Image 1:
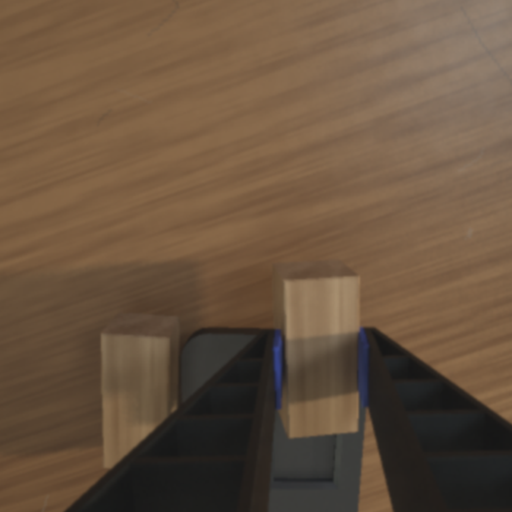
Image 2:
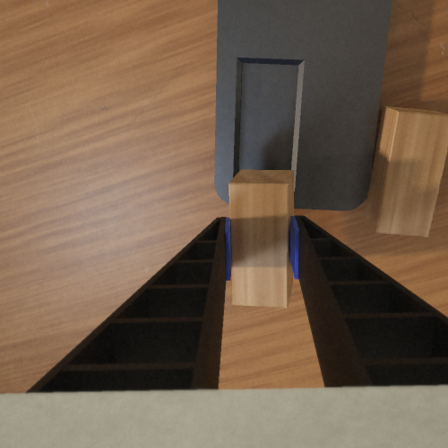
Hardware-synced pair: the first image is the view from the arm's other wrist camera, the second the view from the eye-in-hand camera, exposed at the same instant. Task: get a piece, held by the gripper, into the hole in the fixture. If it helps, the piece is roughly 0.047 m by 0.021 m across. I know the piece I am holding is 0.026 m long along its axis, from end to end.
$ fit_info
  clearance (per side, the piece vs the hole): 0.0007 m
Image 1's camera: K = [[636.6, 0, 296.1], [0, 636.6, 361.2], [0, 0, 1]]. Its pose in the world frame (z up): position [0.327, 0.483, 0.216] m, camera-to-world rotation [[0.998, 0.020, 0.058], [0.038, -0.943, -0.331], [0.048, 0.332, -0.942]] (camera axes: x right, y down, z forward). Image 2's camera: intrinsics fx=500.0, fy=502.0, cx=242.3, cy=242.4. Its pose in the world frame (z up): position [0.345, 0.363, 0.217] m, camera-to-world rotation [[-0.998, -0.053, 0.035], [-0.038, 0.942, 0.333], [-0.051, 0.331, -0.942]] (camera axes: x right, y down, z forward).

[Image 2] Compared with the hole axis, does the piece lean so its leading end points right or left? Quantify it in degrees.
Right, 7 deg
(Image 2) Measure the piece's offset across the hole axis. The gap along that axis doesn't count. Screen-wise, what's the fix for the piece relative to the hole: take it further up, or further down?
Take it further up on the screen.
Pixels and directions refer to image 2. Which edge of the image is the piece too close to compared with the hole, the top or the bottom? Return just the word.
bottom
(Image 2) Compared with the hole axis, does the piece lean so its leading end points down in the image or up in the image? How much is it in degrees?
0 deg
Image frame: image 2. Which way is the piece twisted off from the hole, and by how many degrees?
Counterclockwise, 4°
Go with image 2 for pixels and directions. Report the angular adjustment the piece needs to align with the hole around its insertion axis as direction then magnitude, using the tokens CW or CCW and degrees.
CW 4
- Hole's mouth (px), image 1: [306, 425]
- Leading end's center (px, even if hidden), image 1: [306, 334]
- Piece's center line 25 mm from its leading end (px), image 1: [322, 359]
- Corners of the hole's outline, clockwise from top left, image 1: [277, 361], [341, 362], [333, 484], [273, 484]
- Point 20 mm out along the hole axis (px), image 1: [310, 451]
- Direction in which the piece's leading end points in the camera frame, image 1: [-0.17, -0.33, 0.93]
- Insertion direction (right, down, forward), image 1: [-0.05, -0.33, 0.94]
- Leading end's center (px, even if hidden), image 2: [267, 227]
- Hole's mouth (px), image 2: [266, 127]
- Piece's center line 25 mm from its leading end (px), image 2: [259, 247]
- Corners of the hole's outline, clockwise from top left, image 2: [241, 62], [298, 65], [290, 186], [237, 184]
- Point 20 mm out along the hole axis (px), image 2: [266, 133]
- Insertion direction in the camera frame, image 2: [0.05, -0.33, 0.94]
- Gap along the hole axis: 13.3 mm
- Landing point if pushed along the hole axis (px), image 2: [267, 217]
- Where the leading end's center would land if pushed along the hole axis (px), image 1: [304, 322]
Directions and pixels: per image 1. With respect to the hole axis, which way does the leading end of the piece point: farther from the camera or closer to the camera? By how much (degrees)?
Closer, 1 deg
